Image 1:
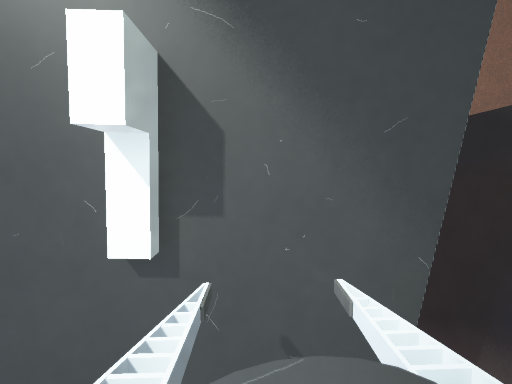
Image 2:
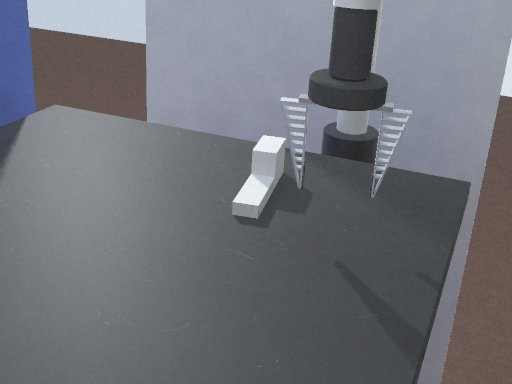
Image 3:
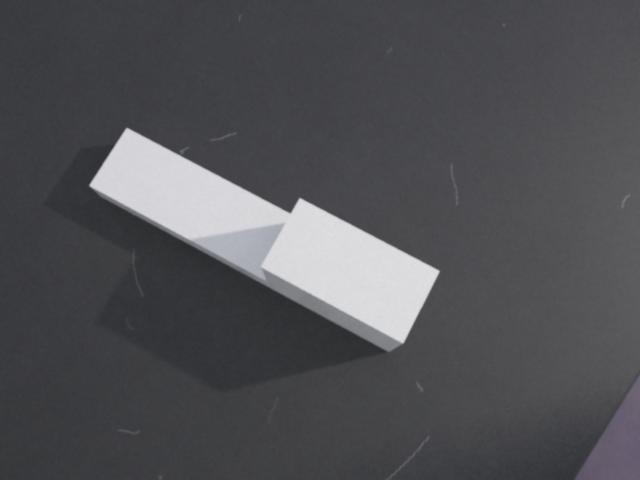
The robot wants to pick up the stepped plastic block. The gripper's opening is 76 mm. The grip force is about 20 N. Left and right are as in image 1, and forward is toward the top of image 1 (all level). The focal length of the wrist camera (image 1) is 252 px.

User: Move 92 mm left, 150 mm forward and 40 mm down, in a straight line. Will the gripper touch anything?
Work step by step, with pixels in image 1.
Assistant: Path of the gripper's tip: (273, 287) to (143, 63)
Height above the table: 51 mm to 11 mm
After 115 mm, a finger hits the stepped plastic block at (106, 124).
Answer: Yes.
